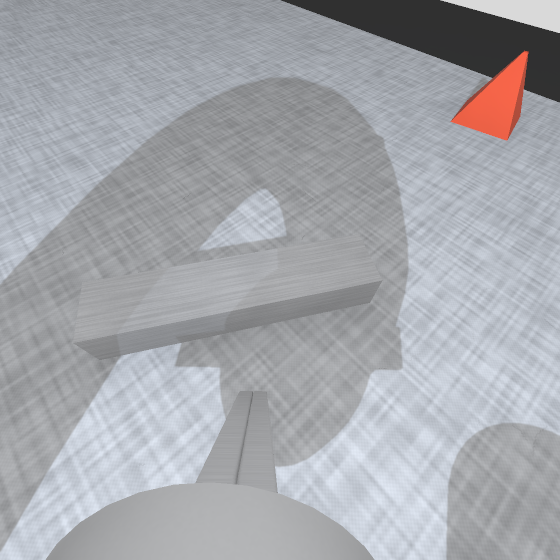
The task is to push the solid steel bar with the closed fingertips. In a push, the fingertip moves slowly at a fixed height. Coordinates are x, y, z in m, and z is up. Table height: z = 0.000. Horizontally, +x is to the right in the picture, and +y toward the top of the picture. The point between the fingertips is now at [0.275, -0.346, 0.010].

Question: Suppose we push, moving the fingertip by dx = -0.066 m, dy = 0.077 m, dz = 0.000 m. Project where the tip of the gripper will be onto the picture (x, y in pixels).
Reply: [145, 255]

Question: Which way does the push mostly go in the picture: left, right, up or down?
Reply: up

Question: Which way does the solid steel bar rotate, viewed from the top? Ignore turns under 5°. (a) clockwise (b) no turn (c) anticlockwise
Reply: a
